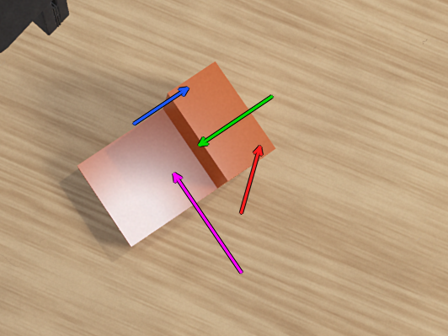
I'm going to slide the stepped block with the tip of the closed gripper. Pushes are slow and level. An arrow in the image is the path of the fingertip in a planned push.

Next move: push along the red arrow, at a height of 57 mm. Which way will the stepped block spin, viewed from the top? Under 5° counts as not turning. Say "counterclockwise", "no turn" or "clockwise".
counterclockwise
